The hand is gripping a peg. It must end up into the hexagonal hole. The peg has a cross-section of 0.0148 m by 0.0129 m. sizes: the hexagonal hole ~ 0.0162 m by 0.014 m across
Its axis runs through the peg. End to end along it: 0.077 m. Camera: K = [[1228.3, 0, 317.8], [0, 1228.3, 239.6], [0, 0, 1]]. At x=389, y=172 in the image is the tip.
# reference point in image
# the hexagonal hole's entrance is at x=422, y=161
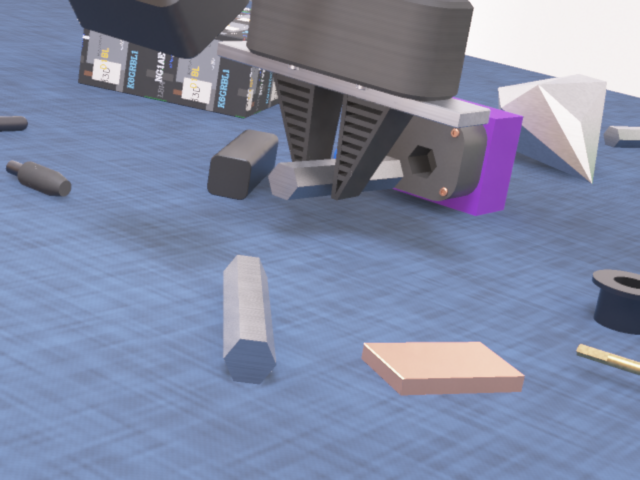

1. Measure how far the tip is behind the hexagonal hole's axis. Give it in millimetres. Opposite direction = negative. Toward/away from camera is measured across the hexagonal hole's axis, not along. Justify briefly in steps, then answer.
Tip at x=389, y=172, hexagonal hole at x=422, y=161
Gap along the axis ≈ 31.0 mm
Pushed straight in, it lands at x=427, y=166
Its miss has a component of 4.3 px toward the viewer
Scale that way ≈ 1.86 px/mm
Offset = 4.3 / 1.86 = 2.3 mm
So: -2.3
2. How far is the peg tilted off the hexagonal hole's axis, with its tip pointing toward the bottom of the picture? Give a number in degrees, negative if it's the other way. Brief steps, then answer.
Tip at x=389, y=172
50 mm back along its center line: x=322, y=177
If it were straight, that would be at x=320, y=182
The difference has a component of 3.9 px toward the top of the picture
At about 2.48 px/mm, that's 3.9 / 2.48 = 1.6 mm
Its back end leans asin(1.6 / 50) = 2° that way, so its tip points toward the bottom of the picture
So: 2
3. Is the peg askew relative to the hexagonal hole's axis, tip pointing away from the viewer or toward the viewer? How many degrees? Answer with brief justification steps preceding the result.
Tip at x=389, y=172
50 mm back along its center line: x=322, y=177
If it were straight, that would be at x=320, y=182
The difference has a component of 2.9 px toward the viewer
At about 1.97 px/mm, that's 2.9 / 1.97 = 1.5 mm
Its back end leans asin(1.5 / 50) = 2° that way, so its tip points away from the viewer
So: Away, 2 degrees
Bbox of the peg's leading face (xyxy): [376, 156, 402, 187]
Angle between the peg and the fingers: 87 degrees
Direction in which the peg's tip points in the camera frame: [0.58, -0.09, 0.81]
